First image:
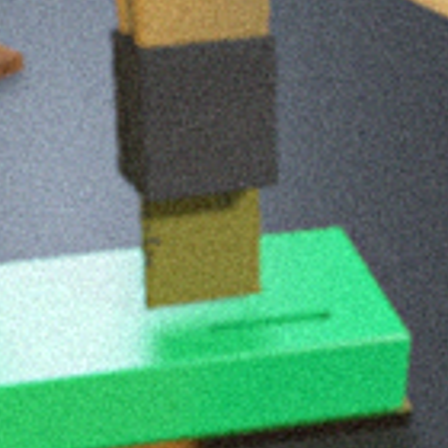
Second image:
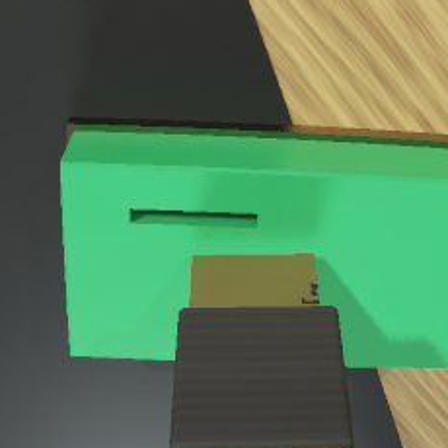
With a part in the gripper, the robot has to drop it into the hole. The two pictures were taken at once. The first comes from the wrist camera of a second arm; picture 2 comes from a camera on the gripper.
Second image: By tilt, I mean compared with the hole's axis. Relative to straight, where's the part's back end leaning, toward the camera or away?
It's leaning away from the camera.
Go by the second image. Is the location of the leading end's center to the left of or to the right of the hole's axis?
right
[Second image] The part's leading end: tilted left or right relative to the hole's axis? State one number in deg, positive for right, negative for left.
-0.3
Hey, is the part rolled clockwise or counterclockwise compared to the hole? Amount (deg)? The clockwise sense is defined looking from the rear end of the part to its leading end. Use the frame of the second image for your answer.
3.6° counterclockwise
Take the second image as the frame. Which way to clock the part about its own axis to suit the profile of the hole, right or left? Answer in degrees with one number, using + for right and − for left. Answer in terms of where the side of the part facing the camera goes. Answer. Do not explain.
3.6
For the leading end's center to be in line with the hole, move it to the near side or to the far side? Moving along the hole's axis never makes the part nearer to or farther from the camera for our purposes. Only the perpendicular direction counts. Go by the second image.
near side
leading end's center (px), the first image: (203, 300)
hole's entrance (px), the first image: (269, 321)
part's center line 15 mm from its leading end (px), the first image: (200, 229)
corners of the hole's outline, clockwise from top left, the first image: (206, 324), (327, 310), (331, 318), (210, 332)
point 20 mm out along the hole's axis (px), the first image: (273, 234)
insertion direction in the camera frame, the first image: [-0.05, 0.79, 0.62]
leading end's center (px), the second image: (253, 257)
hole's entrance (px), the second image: (193, 218)
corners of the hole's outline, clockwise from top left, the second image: (129, 208), (258, 213), (257, 228), (129, 223)
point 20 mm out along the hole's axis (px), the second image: (188, 269)
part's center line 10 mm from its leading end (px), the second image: (254, 291)
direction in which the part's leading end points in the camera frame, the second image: [-0.02, -0.65, 0.76]
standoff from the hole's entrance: 2 mm
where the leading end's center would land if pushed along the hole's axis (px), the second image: (253, 251)
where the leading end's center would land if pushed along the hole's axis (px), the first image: (203, 310)
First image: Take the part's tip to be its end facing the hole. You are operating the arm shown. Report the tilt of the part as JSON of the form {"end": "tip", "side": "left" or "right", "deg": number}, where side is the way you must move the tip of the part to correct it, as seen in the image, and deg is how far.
{"end": "tip", "side": "left", "deg": 3.2}
